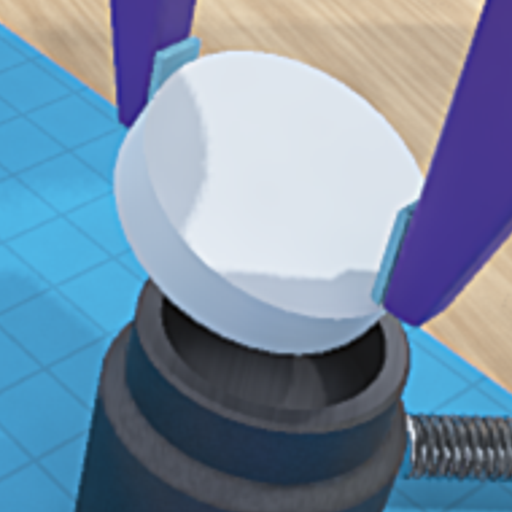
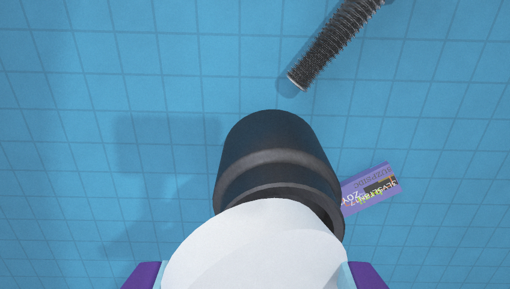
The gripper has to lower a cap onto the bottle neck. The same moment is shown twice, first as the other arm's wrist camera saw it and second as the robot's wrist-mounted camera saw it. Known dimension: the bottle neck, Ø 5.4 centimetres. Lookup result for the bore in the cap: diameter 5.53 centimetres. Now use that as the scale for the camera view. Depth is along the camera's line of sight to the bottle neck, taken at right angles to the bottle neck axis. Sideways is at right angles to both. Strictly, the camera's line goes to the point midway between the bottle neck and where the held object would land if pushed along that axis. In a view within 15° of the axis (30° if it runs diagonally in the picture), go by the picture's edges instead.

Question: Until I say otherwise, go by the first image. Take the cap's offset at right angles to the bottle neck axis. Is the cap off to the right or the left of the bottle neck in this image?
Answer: The left

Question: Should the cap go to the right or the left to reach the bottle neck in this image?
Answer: The right

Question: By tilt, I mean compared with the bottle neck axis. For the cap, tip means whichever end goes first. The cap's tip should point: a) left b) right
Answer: b

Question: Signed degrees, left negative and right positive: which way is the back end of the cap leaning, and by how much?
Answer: +19°

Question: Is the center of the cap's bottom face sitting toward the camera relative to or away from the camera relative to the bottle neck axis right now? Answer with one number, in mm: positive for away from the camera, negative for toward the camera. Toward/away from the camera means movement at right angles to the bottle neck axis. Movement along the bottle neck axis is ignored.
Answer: 10

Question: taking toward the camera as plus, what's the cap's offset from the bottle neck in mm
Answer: -10 mm

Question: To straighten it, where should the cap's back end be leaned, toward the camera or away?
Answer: It should be leaned away from the camera.

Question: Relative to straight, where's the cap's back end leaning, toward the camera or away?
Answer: It's leaning toward the camera.
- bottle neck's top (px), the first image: (272, 326)
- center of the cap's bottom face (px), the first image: (255, 217)
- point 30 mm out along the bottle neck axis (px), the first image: (306, 209)
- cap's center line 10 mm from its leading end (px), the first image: (279, 190)
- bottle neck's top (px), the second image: (280, 237)
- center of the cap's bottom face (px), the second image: (250, 268)
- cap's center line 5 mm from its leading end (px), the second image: (255, 280)
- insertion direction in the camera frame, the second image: [0.00, -0.46, 0.89]
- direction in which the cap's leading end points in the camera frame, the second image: [-0.37, -0.42, 0.83]
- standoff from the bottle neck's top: 18 mm
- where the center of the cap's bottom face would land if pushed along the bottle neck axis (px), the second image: (250, 230)
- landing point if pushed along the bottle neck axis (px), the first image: (238, 283)

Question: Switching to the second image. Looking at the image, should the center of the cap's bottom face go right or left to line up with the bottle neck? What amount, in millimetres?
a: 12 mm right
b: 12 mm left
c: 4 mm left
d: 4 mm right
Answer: a

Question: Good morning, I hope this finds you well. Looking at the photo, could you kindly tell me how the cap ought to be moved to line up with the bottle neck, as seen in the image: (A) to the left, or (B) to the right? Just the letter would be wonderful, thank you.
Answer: B
